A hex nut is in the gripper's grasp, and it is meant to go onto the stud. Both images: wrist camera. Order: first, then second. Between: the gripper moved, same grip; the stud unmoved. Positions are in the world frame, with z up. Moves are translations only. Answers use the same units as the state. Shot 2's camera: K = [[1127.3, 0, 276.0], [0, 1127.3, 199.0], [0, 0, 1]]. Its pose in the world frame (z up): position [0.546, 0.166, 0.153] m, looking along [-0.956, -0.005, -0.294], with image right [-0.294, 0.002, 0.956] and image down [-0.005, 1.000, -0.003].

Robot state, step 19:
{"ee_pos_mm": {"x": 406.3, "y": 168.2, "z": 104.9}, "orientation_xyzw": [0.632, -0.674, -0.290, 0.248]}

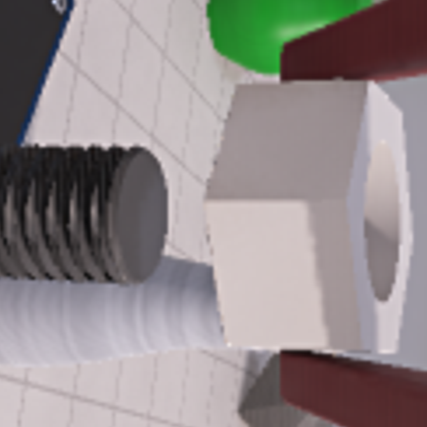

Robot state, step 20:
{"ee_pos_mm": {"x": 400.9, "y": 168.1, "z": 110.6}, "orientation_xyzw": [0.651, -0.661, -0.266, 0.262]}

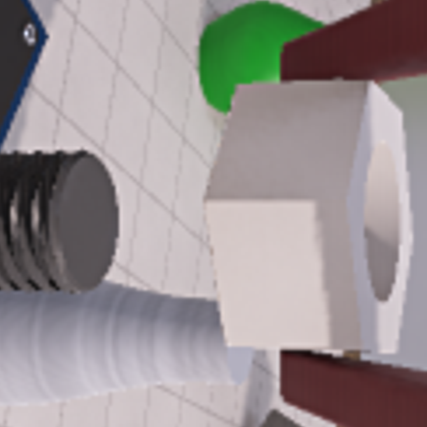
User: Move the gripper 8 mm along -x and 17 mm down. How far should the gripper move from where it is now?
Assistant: {"x": -8.0, "y": 0.0, "z": -17.0}

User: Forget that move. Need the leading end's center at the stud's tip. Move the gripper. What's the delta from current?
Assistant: {"x": -1.0, "y": 0.0, "z": -23.8}
